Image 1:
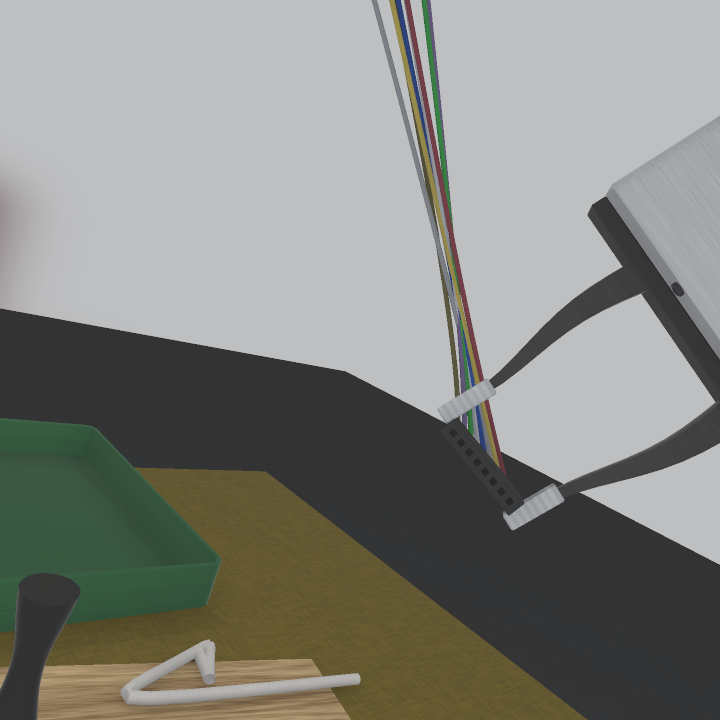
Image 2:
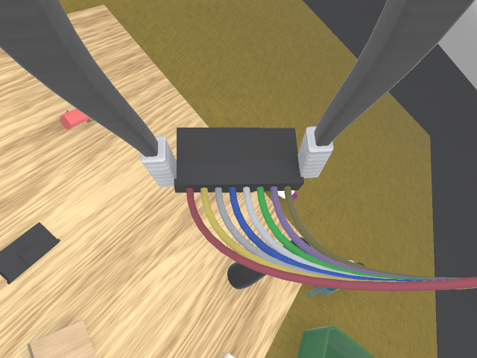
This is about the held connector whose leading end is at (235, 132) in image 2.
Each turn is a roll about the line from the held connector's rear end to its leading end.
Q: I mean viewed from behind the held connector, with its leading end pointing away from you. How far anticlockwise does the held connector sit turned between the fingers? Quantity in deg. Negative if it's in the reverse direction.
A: -8
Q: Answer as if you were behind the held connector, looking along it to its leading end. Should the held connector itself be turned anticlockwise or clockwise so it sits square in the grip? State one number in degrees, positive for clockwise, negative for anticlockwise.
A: -8
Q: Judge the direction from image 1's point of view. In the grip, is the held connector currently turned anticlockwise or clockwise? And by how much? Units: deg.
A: Anticlockwise, 8°
